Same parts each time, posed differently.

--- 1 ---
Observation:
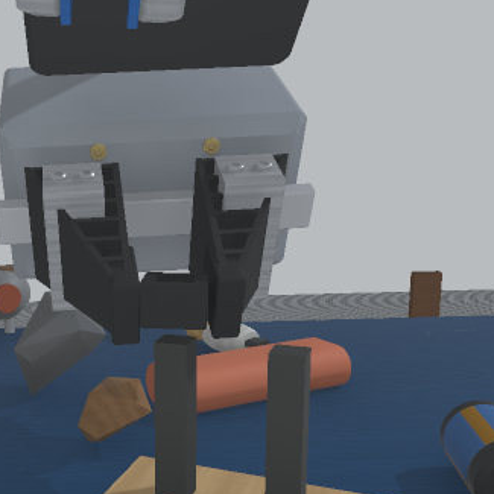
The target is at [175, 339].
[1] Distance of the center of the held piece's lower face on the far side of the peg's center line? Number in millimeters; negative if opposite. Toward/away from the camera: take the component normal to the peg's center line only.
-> -0.2

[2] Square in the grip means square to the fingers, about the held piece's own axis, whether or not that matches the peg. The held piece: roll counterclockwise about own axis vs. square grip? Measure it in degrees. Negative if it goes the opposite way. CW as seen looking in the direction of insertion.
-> -13

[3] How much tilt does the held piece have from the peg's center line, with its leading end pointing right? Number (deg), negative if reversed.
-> -1

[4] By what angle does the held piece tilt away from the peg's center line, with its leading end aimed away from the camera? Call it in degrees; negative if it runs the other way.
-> 0

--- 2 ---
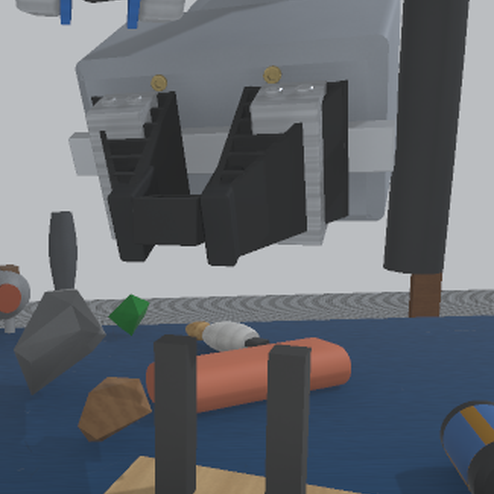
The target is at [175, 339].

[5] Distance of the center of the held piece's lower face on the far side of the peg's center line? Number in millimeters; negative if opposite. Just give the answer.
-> 0.0

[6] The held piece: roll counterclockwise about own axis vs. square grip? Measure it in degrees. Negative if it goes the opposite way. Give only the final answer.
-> 0

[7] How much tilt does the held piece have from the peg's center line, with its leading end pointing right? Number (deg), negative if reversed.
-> 0

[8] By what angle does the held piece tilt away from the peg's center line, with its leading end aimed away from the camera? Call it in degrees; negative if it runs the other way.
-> 0

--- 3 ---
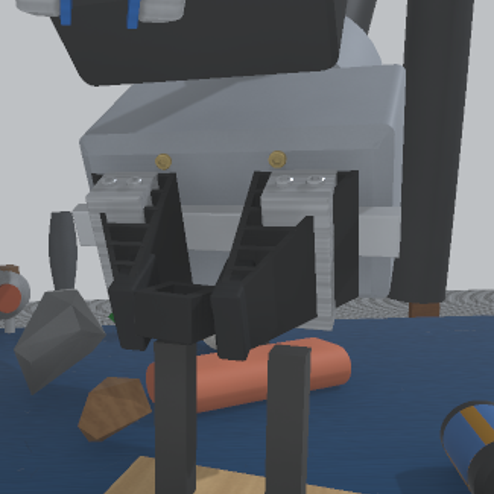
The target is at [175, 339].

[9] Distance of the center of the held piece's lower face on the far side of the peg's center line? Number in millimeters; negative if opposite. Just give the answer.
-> -5.3

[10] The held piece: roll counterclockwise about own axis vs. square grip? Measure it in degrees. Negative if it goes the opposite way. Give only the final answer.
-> -13

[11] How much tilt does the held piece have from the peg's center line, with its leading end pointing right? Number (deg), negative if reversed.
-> 0

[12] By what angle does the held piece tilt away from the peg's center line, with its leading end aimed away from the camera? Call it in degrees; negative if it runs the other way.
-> 0

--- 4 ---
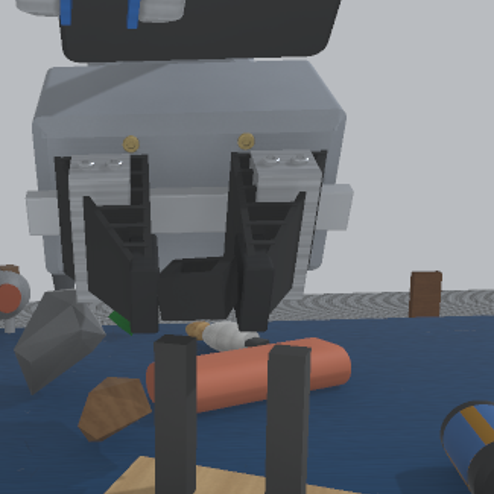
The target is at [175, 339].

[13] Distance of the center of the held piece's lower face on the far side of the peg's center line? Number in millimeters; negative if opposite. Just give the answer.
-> -2.8

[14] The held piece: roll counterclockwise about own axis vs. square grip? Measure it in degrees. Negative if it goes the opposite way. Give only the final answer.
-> -21

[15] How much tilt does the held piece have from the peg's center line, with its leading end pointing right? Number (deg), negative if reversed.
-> 8

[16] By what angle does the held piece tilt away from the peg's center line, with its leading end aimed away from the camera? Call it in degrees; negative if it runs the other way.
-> 6

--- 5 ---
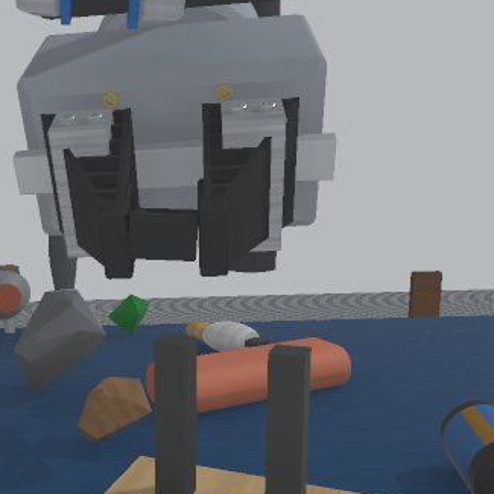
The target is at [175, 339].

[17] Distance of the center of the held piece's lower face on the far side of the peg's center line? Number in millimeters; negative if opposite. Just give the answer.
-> 1.7

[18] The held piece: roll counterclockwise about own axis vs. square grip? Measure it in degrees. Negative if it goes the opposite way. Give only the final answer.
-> 0

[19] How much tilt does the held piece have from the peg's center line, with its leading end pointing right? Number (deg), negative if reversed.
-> -2

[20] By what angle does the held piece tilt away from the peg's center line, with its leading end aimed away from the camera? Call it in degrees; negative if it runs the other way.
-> 1

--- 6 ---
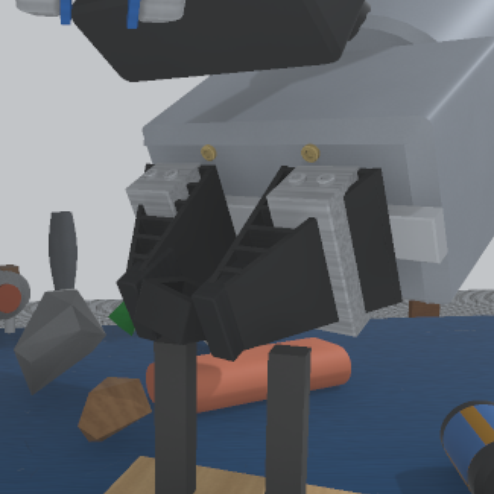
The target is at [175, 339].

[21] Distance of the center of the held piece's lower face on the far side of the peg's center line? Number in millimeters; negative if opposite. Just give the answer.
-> 0.2

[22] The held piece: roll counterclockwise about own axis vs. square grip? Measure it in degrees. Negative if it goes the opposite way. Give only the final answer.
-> 1

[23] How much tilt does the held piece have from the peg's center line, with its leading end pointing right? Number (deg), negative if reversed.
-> -14

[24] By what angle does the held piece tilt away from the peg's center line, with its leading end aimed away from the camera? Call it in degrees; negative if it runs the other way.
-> 5

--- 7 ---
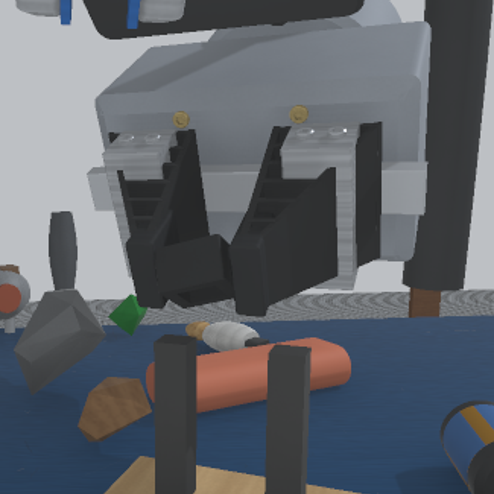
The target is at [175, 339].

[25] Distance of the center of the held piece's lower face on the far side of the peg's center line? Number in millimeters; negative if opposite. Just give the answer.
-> -9.4

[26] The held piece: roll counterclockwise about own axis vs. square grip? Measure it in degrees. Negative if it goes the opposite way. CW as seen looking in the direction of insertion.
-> -3

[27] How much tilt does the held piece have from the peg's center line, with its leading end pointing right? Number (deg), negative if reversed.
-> 6

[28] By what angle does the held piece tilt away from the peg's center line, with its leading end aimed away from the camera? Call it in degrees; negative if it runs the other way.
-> -29

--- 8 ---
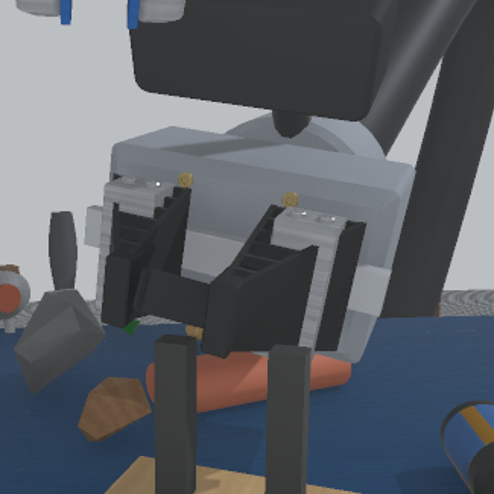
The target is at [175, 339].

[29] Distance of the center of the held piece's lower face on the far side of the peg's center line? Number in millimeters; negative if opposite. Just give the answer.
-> 0.8

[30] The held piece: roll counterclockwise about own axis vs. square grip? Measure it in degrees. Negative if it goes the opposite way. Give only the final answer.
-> 29

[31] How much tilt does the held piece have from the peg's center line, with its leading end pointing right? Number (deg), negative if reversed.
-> -15

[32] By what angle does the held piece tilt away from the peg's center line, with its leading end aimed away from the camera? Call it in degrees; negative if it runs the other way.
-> -12
